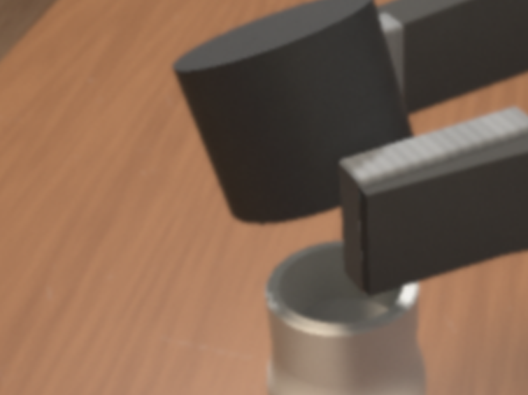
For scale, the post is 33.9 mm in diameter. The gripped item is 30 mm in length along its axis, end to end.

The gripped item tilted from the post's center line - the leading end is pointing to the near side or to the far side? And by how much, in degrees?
Near side, 14°
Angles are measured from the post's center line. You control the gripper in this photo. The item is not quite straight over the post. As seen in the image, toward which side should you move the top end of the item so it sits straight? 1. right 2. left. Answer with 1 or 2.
1
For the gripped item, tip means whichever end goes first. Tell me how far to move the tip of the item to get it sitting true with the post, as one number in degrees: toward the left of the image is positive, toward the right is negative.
15°
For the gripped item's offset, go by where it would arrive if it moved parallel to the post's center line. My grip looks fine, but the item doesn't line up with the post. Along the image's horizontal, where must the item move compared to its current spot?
To the right of it.
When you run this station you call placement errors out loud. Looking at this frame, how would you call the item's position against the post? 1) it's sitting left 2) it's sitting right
1
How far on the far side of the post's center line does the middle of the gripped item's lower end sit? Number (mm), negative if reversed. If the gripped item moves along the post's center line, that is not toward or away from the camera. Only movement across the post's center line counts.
-3.8
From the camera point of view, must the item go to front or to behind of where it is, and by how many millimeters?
To behind, 3.8 mm
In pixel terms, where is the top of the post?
[341, 283]
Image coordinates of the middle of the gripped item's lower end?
[323, 179]
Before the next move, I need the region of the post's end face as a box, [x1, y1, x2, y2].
[268, 240, 415, 331]
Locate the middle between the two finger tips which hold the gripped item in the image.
[293, 167]
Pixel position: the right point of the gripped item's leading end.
[418, 149]
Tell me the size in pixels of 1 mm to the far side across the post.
2.8
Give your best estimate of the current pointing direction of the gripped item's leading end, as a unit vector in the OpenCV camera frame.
[0.31, 0.83, 0.46]
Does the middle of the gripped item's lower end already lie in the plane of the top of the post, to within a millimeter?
No
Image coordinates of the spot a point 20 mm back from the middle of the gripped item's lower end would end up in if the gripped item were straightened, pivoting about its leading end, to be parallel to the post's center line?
[317, 86]
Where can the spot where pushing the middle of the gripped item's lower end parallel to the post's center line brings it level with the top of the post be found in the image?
[330, 294]
